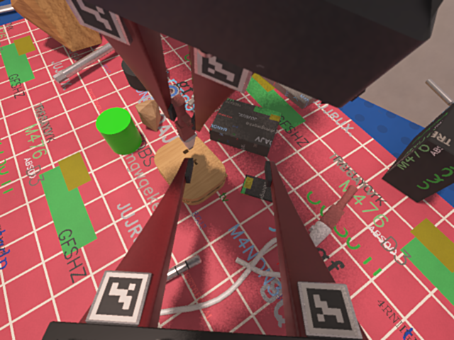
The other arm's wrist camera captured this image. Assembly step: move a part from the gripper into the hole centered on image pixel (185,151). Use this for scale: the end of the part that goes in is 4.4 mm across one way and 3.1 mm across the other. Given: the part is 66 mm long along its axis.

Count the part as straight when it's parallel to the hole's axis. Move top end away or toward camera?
away
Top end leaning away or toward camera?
toward
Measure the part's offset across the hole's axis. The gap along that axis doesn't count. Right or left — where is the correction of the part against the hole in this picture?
Left
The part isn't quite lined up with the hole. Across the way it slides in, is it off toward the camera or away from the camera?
toward
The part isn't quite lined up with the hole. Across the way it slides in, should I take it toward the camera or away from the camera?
away
